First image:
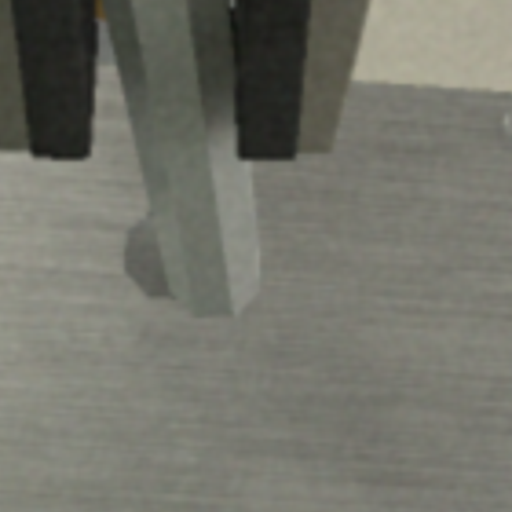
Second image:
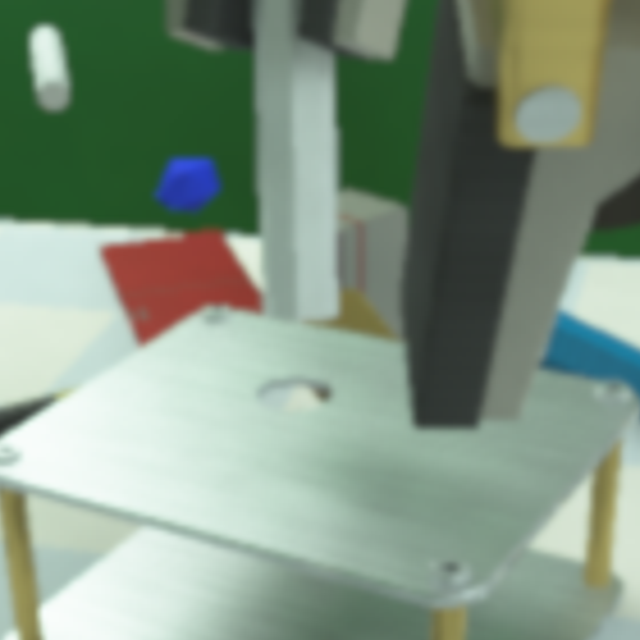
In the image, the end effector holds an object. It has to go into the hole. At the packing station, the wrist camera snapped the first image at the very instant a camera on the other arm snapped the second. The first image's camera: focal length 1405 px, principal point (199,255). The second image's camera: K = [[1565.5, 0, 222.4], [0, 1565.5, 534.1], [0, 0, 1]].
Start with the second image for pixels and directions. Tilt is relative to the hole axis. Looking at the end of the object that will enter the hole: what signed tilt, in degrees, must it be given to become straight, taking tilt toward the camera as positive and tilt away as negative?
-15°
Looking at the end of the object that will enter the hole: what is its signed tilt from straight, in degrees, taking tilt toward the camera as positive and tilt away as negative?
15°
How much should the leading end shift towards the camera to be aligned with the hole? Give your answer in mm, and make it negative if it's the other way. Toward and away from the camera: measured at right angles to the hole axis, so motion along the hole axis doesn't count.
-10.0
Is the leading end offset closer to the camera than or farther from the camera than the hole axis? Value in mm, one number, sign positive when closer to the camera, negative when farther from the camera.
+10.0
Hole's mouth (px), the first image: (170,253)
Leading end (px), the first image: (215,277)
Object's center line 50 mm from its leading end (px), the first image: (175,39)
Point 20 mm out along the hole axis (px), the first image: (171,213)
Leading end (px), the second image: (300,316)
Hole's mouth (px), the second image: (293,393)
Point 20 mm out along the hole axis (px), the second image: (290,288)
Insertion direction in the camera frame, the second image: [0.05, 0.86, 0.51]
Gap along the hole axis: 18.9 mm
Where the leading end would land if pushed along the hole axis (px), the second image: (302,418)
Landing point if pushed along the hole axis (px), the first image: (210,310)
